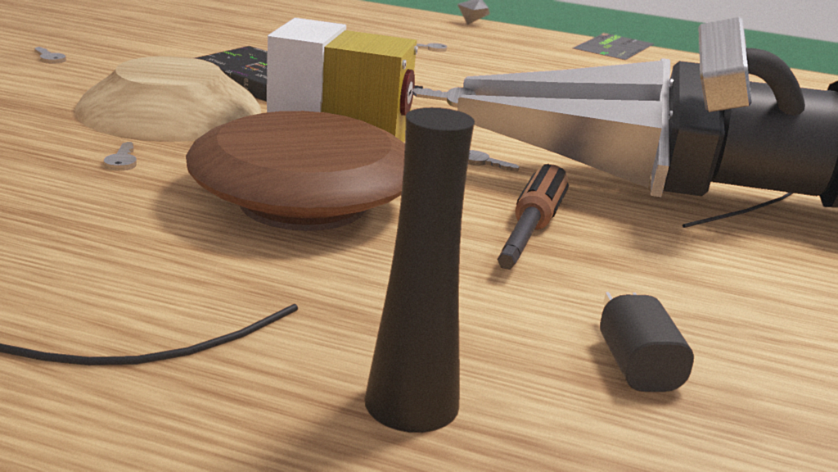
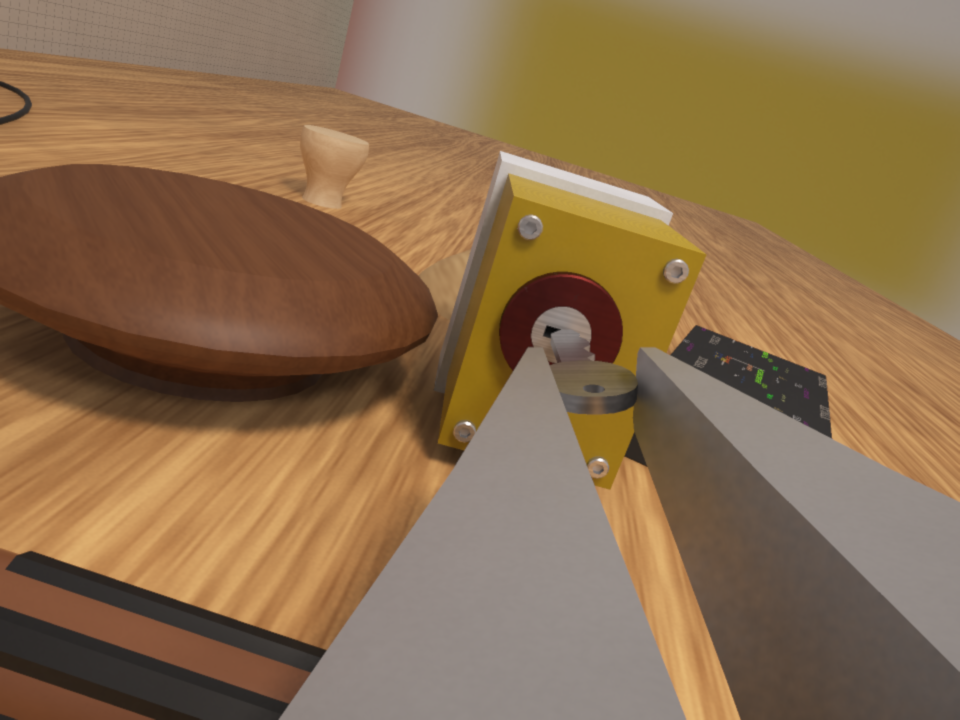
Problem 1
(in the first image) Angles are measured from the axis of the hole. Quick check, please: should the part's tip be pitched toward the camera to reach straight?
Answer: No
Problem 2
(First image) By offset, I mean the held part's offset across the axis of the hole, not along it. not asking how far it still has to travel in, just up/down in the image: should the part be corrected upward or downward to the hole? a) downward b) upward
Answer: a
